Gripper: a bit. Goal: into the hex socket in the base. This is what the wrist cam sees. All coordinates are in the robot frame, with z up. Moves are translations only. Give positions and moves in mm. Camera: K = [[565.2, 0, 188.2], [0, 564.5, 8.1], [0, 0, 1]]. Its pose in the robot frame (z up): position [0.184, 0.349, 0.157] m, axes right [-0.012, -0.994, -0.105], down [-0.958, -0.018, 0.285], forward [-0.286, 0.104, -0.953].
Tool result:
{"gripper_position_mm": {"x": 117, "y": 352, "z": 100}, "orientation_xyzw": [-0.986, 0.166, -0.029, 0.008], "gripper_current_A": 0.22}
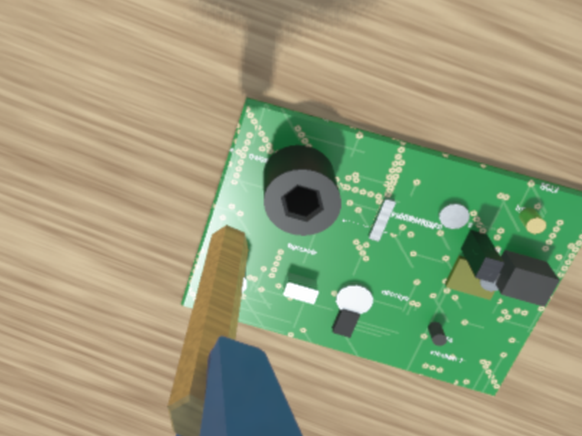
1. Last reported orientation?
[-0.986, 0.166, -0.029, 0.008]

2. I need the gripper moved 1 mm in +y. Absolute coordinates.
{"x": 117, "y": 353, "z": 100}
